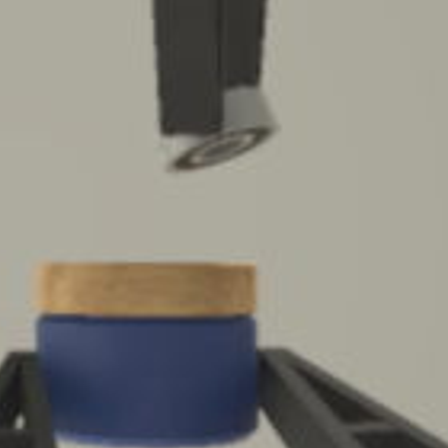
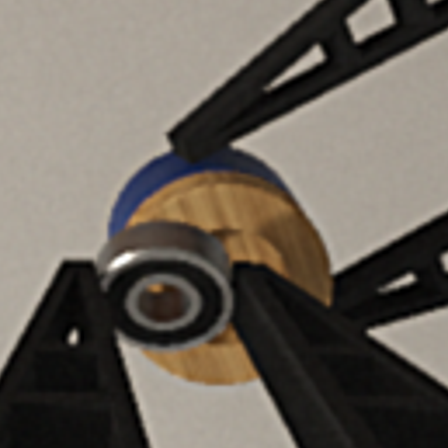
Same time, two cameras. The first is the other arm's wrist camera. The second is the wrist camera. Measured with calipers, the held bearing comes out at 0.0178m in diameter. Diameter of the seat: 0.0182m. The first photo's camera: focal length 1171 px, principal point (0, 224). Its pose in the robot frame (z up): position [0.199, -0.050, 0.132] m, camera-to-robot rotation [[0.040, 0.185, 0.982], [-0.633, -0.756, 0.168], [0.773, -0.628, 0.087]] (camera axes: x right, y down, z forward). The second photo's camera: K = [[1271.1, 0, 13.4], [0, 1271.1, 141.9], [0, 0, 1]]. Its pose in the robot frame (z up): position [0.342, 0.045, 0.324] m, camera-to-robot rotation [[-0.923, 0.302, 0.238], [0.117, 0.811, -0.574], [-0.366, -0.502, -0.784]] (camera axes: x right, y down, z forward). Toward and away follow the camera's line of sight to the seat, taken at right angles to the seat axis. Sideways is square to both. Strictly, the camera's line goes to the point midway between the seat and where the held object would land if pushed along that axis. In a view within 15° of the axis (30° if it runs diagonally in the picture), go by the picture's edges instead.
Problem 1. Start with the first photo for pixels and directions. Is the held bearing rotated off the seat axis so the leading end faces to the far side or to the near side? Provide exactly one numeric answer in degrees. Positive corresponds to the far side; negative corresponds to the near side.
-9

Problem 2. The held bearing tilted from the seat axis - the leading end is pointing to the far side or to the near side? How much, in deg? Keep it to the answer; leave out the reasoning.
9° to the near side

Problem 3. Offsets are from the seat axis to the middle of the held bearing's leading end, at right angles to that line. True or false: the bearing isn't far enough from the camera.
False

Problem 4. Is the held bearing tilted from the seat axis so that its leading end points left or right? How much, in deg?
19° right

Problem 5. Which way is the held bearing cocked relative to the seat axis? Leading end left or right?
right

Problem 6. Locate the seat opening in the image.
(144, 263)

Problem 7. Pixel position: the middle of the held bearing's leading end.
(222, 148)

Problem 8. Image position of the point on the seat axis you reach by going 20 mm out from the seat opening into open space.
(144, 123)

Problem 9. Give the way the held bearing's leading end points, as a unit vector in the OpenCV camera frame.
[0.30, 0.92, -0.24]

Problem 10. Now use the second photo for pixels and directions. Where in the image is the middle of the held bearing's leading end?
(162, 272)

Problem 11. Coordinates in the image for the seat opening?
(224, 287)

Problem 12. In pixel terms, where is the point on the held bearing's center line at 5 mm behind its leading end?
(163, 299)

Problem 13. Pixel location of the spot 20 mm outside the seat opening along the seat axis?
(248, 344)

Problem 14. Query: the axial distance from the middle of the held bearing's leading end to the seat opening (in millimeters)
17

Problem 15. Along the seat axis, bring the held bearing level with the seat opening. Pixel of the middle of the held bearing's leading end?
(150, 230)

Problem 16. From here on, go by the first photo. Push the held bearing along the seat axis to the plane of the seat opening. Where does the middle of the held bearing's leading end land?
(222, 263)

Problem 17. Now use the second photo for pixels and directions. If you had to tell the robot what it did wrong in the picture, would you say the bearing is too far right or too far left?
I'd say it's too far left.

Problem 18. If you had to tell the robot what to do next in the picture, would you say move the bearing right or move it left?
I'd say move it right.

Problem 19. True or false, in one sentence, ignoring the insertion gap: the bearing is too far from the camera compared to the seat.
False, it is not too far from the camera.

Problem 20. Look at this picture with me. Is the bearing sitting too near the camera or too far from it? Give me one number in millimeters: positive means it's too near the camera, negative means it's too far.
+12 mm
